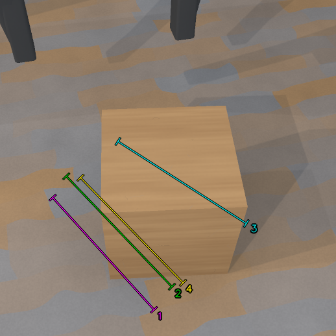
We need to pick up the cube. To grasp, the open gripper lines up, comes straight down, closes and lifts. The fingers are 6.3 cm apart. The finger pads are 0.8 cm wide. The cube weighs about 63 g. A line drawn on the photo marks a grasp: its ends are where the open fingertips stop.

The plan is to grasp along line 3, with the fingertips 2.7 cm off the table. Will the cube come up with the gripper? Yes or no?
No
